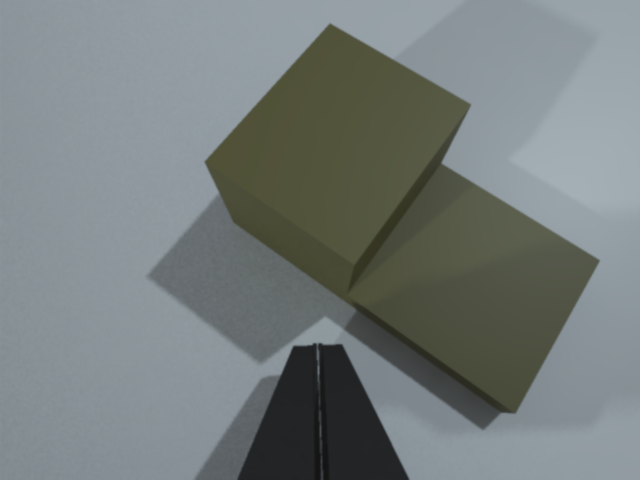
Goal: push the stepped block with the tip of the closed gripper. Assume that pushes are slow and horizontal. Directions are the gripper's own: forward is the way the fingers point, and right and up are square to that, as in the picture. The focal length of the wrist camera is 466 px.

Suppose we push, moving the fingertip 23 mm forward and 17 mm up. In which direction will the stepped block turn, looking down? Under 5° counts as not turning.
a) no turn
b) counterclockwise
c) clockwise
c

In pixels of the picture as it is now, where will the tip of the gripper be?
(313, 251)

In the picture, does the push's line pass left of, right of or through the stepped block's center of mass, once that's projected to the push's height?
Left of it

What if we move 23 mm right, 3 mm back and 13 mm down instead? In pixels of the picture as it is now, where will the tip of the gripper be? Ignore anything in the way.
(405, 398)

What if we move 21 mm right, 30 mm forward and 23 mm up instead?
(389, 217)
